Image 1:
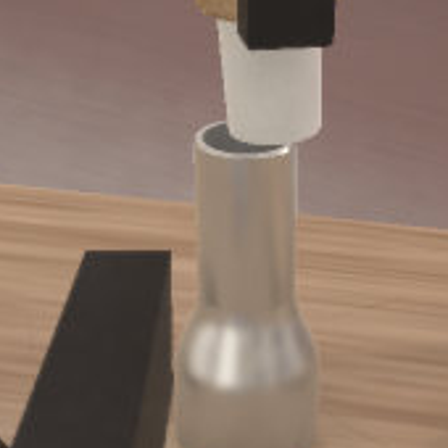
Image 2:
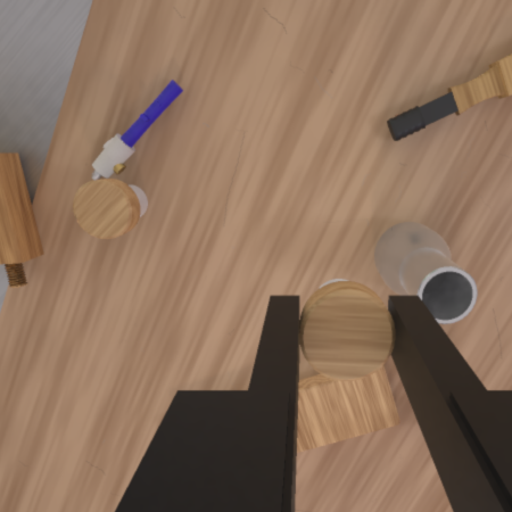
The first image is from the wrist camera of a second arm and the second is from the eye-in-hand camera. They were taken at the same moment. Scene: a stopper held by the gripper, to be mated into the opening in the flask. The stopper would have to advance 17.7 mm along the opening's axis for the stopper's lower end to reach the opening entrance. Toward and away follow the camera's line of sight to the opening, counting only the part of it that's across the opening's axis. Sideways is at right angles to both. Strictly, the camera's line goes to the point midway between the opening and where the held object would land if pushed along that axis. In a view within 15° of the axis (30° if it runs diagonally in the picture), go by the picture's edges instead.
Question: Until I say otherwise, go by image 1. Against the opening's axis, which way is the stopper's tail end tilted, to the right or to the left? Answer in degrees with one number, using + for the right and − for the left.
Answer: -3
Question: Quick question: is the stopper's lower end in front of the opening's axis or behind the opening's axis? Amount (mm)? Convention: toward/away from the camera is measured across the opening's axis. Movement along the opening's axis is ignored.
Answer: 39.3 mm in front
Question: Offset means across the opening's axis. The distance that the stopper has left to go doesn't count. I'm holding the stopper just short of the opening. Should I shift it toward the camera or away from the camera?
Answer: I should shift it away from the camera.
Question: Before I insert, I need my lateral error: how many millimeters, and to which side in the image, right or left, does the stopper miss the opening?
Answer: 5.4 mm, right
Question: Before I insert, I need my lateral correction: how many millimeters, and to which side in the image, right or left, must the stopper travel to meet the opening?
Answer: 5.4 mm, left
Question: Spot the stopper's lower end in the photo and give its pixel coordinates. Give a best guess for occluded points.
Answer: x=274, y=127
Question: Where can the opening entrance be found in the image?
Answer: x=246, y=137
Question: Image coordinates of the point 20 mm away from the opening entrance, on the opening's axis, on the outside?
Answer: x=245, y=42
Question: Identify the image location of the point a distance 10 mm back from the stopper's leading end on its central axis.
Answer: x=271, y=72
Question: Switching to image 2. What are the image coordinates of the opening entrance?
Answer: x=447, y=296
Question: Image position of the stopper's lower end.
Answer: x=338, y=303
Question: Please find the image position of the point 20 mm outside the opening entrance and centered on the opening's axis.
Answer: x=464, y=314
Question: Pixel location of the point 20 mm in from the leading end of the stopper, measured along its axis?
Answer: x=343, y=321
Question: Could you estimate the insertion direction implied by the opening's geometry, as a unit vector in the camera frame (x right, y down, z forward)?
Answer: [0.00, -0.31, 0.95]
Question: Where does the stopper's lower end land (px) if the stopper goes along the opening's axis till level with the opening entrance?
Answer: x=335, y=288
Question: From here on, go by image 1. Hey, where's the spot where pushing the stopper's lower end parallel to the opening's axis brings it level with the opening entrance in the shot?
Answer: x=274, y=219
